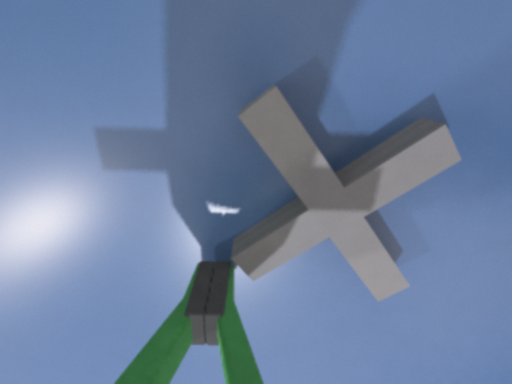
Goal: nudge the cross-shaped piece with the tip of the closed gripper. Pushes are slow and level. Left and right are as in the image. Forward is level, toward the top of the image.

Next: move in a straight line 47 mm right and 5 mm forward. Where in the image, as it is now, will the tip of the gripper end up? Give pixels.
[293, 268]

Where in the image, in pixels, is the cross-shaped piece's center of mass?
[331, 204]

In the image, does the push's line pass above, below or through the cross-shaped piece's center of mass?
Below it

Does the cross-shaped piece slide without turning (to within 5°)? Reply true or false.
false

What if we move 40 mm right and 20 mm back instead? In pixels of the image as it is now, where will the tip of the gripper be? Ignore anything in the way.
[281, 299]

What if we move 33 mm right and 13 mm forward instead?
[271, 257]
